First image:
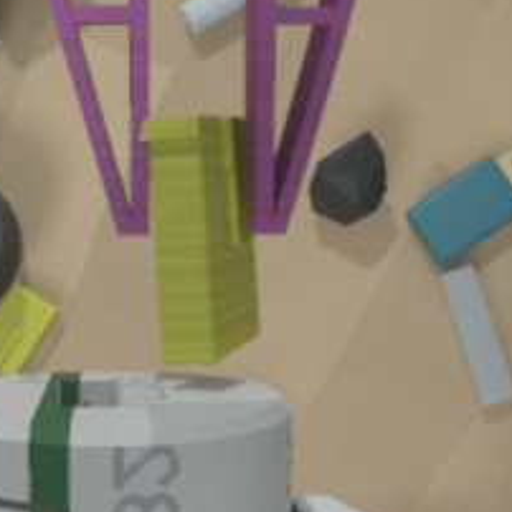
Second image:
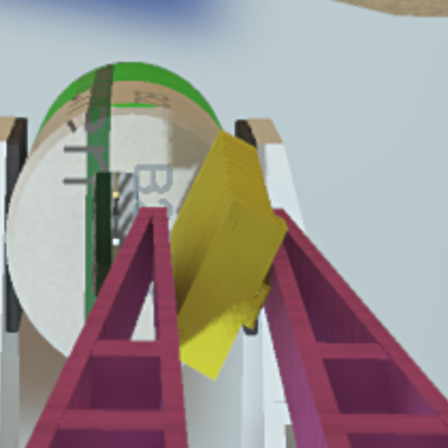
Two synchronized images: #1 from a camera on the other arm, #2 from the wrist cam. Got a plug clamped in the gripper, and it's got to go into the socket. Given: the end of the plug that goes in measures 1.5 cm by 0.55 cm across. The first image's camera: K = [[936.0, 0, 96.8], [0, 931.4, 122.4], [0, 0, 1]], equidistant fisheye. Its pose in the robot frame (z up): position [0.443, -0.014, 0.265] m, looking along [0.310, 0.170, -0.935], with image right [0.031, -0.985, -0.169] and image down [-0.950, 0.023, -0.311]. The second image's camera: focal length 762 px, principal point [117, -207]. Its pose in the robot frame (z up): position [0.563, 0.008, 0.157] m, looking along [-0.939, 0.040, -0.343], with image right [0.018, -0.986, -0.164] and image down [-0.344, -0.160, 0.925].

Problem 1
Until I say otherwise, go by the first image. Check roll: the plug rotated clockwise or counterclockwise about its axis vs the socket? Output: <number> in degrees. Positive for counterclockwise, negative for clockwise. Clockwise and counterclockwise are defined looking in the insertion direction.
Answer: -27
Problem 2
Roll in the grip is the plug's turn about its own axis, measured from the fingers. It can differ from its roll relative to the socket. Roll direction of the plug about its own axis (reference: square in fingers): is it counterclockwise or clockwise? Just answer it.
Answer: Clockwise
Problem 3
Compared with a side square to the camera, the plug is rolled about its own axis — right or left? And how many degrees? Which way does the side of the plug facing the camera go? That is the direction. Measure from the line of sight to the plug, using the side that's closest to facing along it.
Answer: Left, 21 deg
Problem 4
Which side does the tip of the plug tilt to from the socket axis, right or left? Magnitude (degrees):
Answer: Right, 4 deg
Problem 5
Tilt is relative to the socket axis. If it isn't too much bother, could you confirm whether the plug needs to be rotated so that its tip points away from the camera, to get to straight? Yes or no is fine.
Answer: No
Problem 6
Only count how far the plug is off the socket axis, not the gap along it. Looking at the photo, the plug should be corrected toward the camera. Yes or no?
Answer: Yes
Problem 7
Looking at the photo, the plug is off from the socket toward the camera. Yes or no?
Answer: No
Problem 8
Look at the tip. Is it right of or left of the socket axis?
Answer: Right
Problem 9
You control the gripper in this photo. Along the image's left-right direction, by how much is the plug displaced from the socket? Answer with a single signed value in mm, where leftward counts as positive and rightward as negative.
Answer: -12.7 mm
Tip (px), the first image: [214, 349]
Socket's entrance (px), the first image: [85, 393]
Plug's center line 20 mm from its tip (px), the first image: [201, 156]
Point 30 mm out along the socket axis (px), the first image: [85, 82]
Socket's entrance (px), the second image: [115, 234]
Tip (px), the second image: [213, 189]
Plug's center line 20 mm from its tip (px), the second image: [222, 269]
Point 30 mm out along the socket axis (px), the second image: [110, 361]
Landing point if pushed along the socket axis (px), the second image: [211, 181]
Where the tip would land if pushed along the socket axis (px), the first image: [214, 381]
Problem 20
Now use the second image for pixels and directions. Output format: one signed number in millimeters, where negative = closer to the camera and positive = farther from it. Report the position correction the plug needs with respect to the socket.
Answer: 5.1
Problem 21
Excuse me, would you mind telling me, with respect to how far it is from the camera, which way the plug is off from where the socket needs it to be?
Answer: Too near the camera
